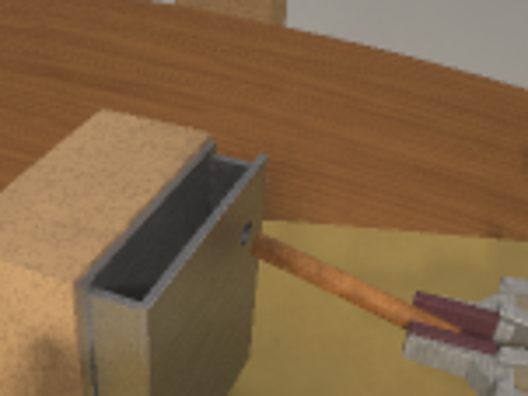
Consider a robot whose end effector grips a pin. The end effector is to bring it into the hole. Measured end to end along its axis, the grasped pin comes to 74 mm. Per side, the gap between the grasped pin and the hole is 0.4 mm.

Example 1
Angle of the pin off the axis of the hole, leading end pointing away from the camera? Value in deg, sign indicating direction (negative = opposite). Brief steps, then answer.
If it were straight, the pin would be seen about 75° from end-on
It's seen about 77° from end-on
Its back end leans 77 - 75 = 2° away from the camera, so its leading end points towards the camera
=> -2
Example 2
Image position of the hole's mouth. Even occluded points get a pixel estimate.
(246, 233)
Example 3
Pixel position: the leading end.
(255, 243)
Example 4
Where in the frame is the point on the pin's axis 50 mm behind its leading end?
(390, 308)
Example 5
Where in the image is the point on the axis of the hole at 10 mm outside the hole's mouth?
(273, 241)
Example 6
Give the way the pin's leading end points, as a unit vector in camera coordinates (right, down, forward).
[-0.87, -0.44, 0.24]
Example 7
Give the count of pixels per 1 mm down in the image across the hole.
3.0
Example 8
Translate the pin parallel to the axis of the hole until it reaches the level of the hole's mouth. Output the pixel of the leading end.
(245, 240)
